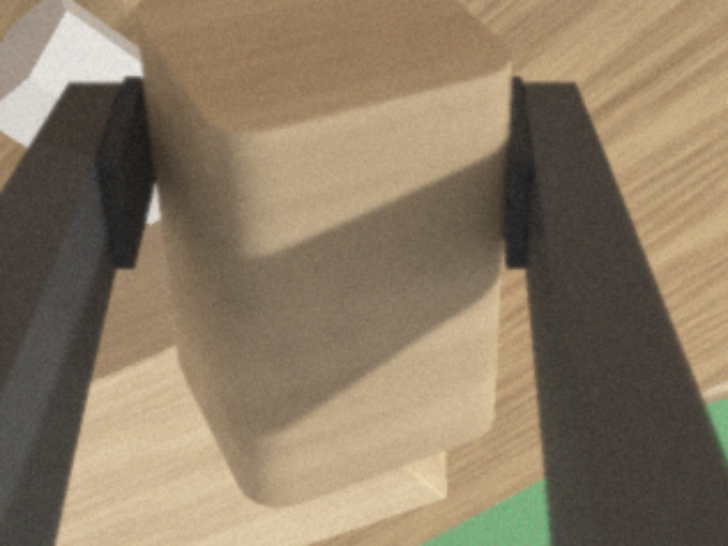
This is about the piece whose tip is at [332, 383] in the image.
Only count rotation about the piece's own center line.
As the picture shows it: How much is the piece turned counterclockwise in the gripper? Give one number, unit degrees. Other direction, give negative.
26

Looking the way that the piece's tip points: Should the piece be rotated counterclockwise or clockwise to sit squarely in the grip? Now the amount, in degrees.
26° clockwise

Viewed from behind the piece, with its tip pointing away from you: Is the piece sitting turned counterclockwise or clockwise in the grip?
counterclockwise
